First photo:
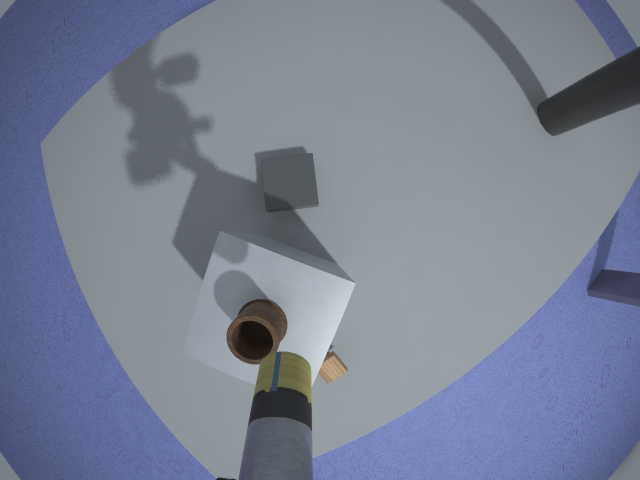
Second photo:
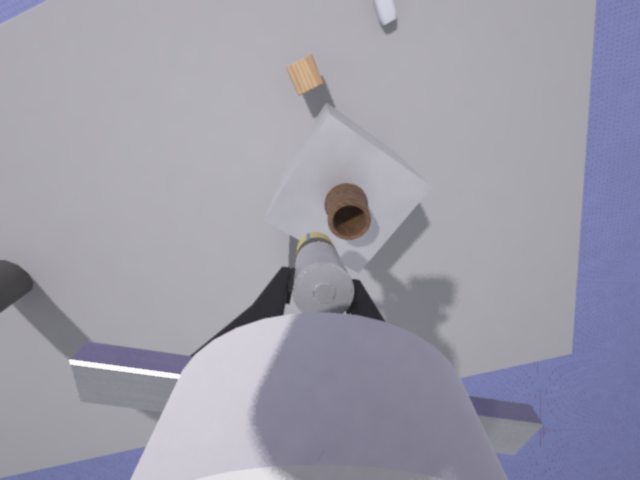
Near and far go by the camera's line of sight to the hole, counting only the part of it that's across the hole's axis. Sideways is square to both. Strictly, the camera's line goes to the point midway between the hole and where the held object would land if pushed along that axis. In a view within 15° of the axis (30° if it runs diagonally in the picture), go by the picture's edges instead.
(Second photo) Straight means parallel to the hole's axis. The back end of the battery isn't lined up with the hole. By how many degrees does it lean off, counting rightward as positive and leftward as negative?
+5°

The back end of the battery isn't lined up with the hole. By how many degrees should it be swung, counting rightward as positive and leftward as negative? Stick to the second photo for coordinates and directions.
-5°

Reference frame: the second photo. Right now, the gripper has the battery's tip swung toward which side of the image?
Left

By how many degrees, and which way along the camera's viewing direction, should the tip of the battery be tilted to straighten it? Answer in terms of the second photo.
18° toward the camera

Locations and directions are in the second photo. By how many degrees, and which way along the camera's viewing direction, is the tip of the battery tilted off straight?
18° away from the camera

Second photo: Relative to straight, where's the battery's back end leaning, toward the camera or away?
It's leaning toward the camera.

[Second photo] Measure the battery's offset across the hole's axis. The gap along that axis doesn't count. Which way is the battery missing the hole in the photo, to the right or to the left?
It's missing it to the left.

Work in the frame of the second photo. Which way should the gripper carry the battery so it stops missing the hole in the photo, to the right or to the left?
It should carry it to the right.

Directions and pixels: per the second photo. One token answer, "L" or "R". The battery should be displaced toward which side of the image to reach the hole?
R

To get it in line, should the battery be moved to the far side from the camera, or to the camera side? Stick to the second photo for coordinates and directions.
To the far side from the camera, 3.1 mm.

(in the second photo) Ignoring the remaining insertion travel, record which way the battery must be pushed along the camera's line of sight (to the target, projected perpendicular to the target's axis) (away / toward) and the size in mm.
Away, 3.1 mm
